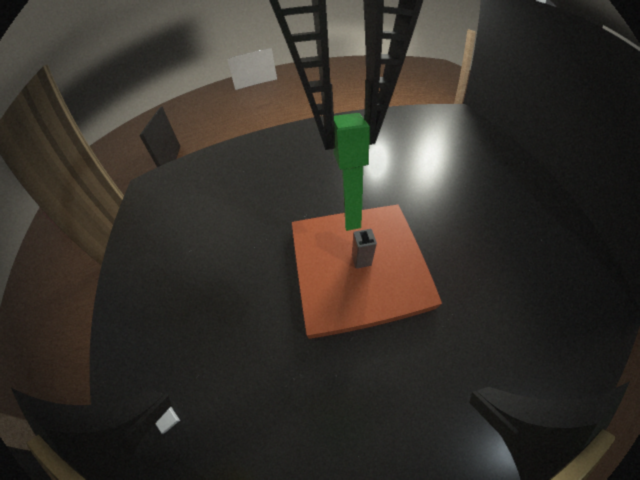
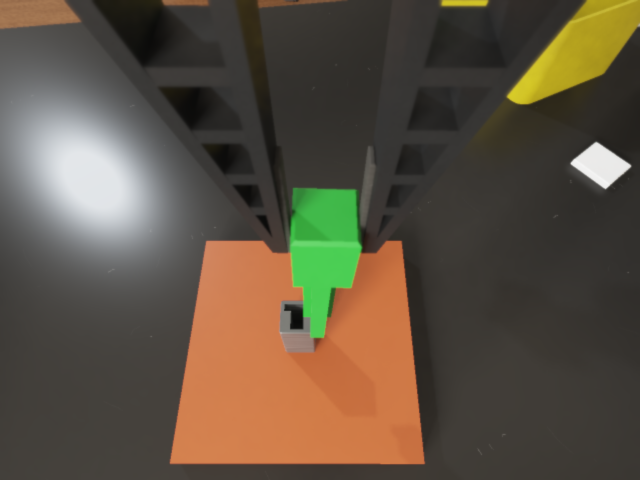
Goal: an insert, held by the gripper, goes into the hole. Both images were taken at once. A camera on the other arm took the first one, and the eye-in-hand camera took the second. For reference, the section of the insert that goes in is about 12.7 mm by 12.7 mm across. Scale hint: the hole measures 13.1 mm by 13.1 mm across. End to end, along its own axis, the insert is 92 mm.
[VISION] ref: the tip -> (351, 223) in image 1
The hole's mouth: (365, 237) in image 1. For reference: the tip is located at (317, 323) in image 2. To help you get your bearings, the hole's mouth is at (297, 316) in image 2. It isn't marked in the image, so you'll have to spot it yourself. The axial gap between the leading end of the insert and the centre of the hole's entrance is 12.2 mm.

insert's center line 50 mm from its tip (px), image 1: (351, 176)
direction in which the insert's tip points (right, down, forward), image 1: [0.12, 0.57, 0.81]
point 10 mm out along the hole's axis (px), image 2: (295, 309)
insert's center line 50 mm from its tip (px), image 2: (320, 279)
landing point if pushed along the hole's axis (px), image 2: (317, 331)
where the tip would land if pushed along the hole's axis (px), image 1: (351, 232)
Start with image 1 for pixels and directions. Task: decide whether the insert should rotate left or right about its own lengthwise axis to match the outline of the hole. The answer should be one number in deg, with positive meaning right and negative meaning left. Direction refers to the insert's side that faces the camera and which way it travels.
0.0
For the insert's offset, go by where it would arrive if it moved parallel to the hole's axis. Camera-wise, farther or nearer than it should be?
Farther
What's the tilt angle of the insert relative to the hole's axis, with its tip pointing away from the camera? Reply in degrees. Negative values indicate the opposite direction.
0.8
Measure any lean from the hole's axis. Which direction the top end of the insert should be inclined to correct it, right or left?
It should be inclined to the right.
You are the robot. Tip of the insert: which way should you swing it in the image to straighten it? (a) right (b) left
b
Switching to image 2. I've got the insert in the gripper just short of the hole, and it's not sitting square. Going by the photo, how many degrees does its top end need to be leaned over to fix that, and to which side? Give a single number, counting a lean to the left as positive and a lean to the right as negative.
2.3°
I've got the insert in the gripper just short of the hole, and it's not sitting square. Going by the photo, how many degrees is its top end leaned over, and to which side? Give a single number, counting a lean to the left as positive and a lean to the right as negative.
-2.3°
